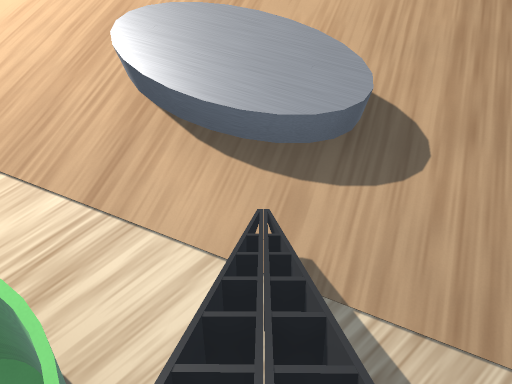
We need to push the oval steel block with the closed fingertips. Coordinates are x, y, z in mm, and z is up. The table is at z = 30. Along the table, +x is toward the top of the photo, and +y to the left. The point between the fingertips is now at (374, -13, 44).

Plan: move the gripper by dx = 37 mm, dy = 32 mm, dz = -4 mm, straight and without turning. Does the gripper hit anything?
No

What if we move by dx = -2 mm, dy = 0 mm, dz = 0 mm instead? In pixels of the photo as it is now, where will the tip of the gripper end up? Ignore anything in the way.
(263, 217)

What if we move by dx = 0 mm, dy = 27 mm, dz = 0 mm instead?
(203, 213)

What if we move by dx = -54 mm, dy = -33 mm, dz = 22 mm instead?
(373, 348)

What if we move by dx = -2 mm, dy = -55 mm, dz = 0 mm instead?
(388, 215)
